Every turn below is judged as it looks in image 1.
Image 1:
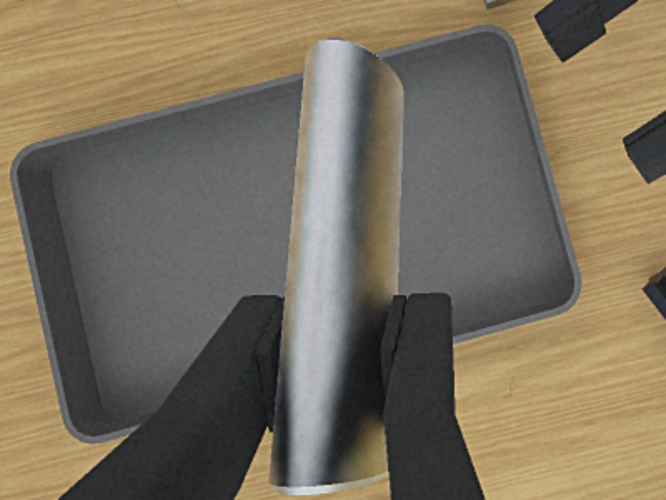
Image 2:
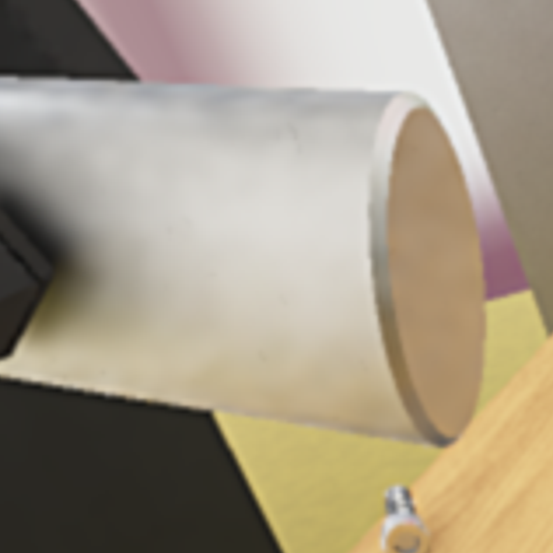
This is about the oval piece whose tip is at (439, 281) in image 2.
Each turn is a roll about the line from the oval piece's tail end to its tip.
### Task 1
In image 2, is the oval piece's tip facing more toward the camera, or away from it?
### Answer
toward

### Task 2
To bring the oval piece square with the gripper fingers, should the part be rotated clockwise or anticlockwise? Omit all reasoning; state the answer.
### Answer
clockwise

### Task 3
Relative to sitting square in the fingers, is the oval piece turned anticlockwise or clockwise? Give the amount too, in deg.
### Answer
anticlockwise, 6°
